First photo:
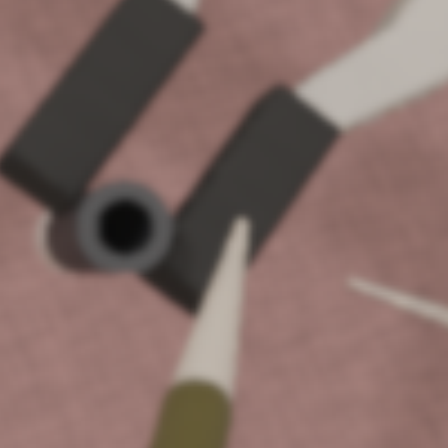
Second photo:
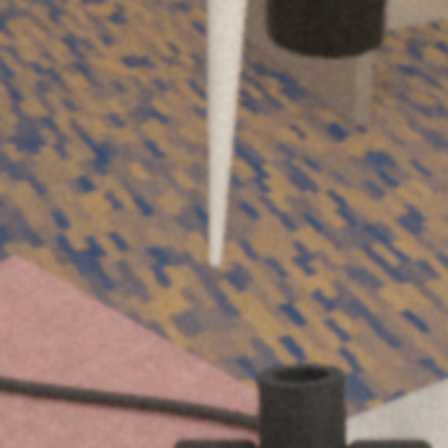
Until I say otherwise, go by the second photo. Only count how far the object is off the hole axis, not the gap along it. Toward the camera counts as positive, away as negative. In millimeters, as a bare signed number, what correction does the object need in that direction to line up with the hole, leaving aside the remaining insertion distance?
-5.0
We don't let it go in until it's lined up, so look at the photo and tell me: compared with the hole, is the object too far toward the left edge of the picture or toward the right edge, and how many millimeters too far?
Toward the left edge, 10.1 mm
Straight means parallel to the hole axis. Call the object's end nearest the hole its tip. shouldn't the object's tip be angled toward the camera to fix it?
no
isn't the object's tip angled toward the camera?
yes
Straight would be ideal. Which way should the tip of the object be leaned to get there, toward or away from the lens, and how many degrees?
Away from the lens, 26.2°
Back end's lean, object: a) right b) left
a
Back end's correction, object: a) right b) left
b
